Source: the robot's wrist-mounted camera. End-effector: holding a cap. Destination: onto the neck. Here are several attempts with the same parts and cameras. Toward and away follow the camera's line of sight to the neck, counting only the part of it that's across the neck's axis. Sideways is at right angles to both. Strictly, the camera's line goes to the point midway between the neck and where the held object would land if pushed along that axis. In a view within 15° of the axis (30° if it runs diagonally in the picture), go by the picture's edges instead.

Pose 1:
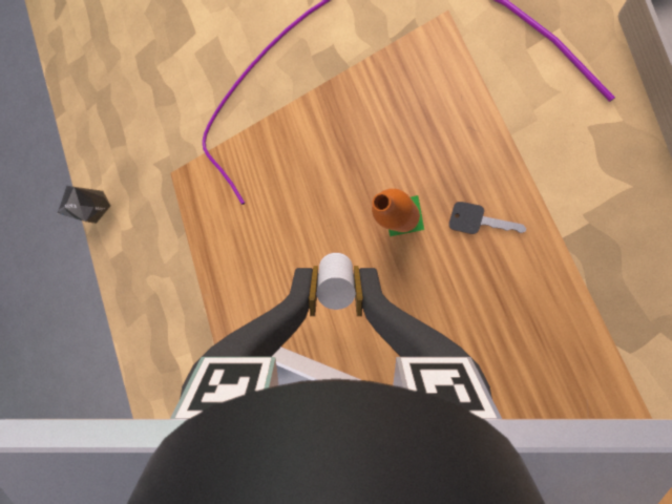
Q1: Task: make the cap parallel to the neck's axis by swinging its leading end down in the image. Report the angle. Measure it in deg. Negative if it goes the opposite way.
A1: 24.4
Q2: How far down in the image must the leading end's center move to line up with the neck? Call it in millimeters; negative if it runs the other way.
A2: -32
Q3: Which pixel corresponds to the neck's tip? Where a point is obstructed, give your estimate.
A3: (381, 202)
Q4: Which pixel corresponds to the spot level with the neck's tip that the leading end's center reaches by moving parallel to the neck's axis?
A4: (365, 259)

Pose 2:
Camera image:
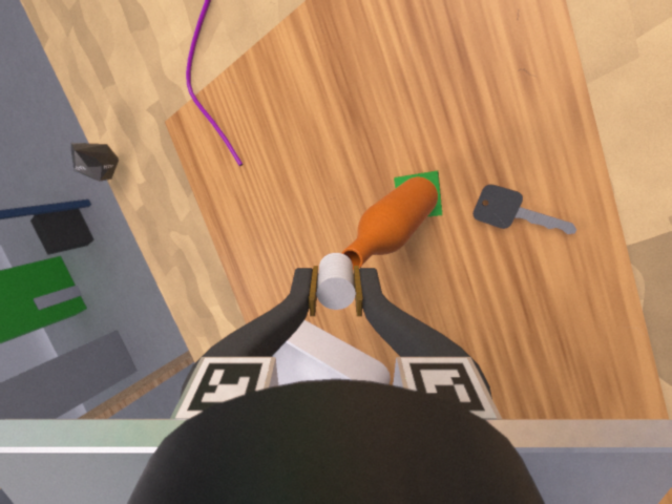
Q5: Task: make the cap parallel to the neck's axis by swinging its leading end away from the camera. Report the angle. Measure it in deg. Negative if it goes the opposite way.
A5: -18.0
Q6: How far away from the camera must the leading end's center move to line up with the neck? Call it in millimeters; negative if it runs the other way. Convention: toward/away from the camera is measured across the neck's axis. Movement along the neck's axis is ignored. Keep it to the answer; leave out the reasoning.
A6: 0
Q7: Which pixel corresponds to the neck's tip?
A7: (351, 259)
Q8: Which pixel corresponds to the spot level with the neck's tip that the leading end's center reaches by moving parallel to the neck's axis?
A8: (347, 256)

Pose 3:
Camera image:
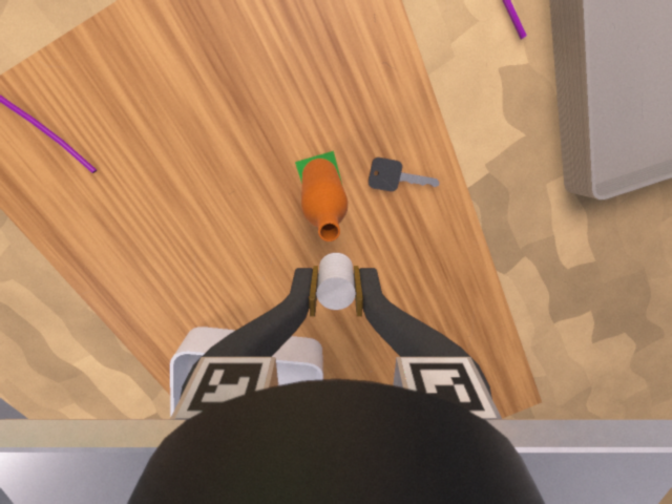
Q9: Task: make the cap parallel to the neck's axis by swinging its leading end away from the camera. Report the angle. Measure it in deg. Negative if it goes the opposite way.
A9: -0.8
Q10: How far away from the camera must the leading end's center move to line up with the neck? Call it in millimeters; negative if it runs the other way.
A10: -5
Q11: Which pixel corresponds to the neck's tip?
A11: (329, 231)
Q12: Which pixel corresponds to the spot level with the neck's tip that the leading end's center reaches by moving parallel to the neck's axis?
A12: (331, 240)

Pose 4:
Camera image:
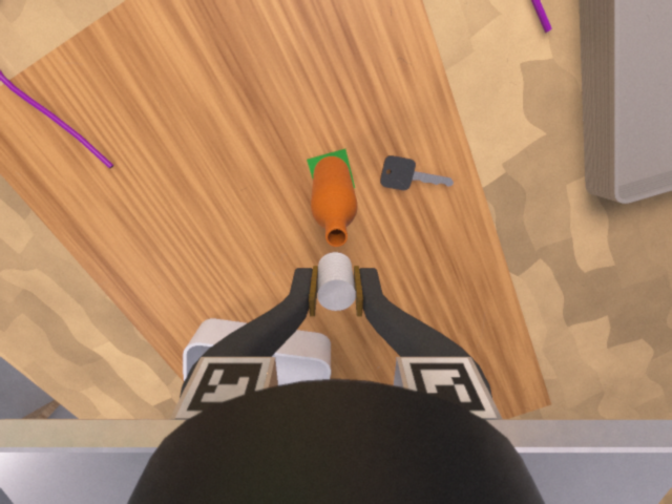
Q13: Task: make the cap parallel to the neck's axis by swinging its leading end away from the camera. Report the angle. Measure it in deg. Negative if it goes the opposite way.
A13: 1.2
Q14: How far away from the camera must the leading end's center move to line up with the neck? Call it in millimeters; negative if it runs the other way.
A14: -1
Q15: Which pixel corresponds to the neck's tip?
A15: (336, 237)
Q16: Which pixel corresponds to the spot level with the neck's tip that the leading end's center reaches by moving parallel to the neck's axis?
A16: (333, 239)
